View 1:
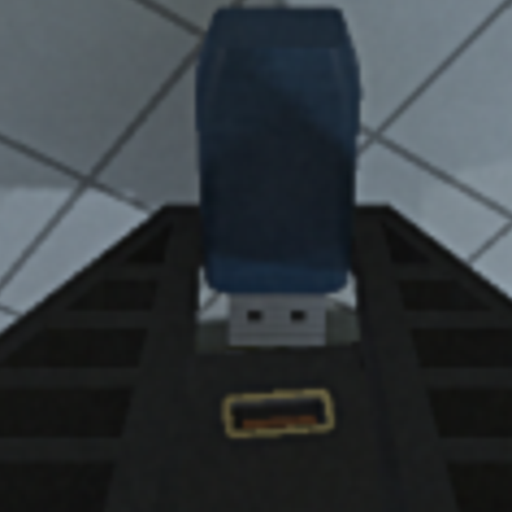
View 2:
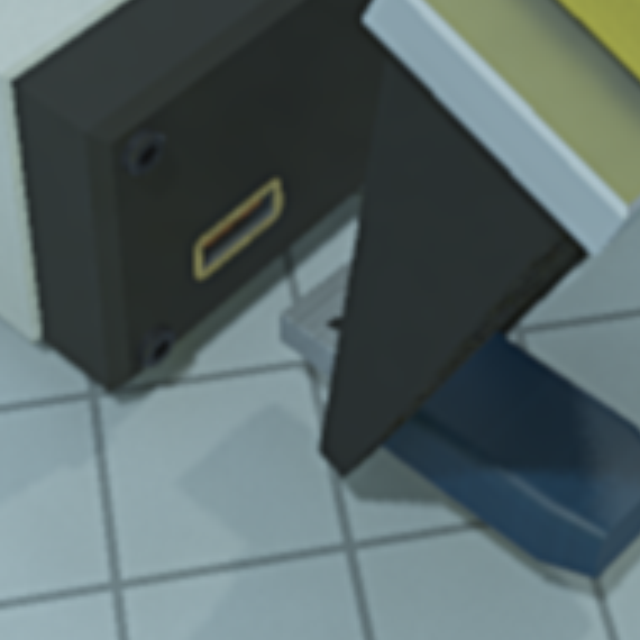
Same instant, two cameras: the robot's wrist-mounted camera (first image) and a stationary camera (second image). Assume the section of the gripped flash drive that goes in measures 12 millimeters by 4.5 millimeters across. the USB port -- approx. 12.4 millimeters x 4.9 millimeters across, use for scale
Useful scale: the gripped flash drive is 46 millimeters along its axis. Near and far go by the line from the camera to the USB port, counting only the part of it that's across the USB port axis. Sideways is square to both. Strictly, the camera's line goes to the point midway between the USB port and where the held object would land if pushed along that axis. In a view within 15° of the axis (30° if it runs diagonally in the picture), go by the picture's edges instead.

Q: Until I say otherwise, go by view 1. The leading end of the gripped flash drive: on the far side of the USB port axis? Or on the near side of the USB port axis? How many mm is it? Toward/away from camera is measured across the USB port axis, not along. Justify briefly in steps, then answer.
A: View 1: tip at x=276, y=334, USB port at x=278, y=413
View 2: tip at x=313, y=299, USB port at x=238, y=228
Let g be the gap along the axis, d the offset away from view 1's camera, and s the offset to the right in view 1
s ≈ -0.3 mm
In view 1 it looks 9.7 mm out along the axis: 0.62 g + 0.79 d = 9.7
In view 2 it looks 11.7 mm out along the axis: 0.89 g + 0.37 d - 0.28 s = 11.7
Solving: g = 11.8 mm, d = 3.0 mm
Final answer: 3.0 mm to the far side

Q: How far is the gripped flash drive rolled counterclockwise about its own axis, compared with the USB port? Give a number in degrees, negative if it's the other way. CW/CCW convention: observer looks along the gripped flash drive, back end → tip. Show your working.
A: Across its tip, its midline runs from x=229, y=334 to x=324, y=334
Matched to the USB port, that would run from x=229, y=337 to x=323, y=330
So it's rolled about 5° clockwise
Final answer: -5
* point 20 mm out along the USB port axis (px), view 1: x=279, y=307
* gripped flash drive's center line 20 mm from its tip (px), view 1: x=277, y=216
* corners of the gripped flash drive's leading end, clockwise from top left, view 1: x=229, y=320, x=323, y=320, x=324, y=347, x=228, y=347
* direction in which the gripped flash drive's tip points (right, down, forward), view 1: [0.00, 0.75, 0.66]
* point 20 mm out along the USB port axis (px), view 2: x=367, y=319
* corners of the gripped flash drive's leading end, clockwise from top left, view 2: x=279, y=313, x=349, y=258, x=346, y=285, x=277, y=340
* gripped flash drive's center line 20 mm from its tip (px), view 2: x=447, y=393
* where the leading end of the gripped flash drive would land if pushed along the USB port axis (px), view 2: x=238, y=246
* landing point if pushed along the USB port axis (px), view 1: x=276, y=394
